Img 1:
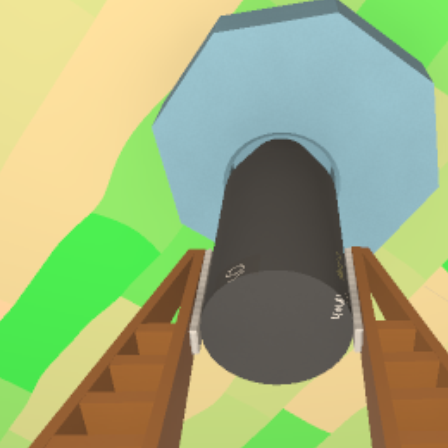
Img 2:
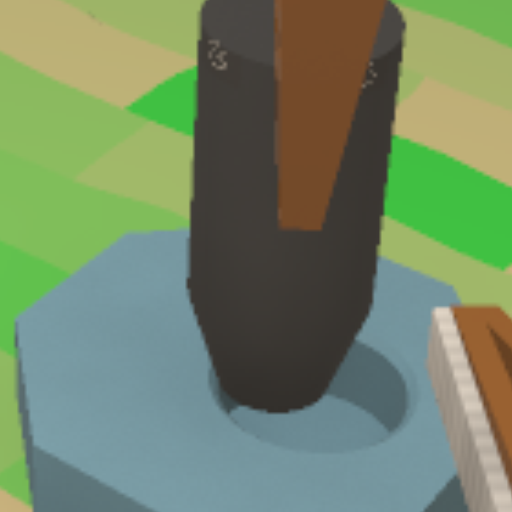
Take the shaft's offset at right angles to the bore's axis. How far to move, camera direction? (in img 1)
7 mm away from the camera.
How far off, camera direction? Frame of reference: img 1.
7 mm too close to the camera.
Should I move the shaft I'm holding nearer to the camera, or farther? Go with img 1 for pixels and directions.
I should move it farther.
